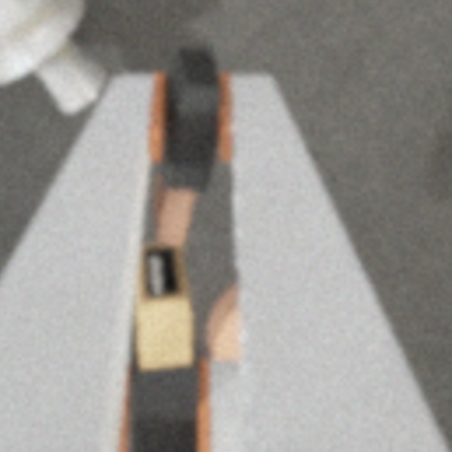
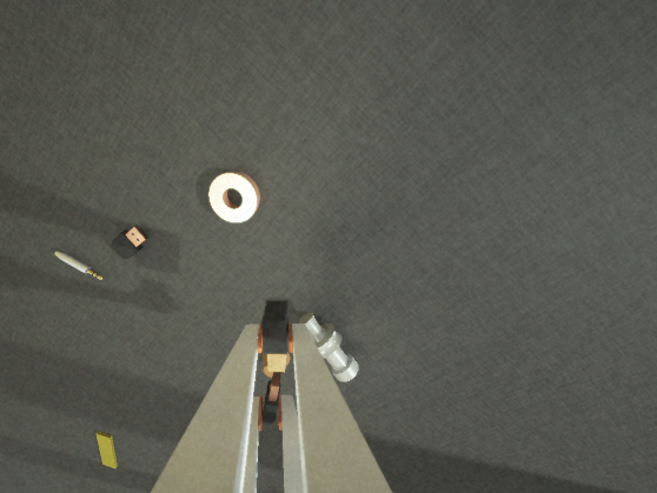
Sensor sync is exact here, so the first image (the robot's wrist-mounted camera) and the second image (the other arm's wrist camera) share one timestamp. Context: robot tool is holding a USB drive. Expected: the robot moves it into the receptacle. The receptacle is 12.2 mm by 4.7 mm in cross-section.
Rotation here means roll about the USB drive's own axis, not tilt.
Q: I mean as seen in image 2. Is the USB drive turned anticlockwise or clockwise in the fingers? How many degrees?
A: 7° clockwise
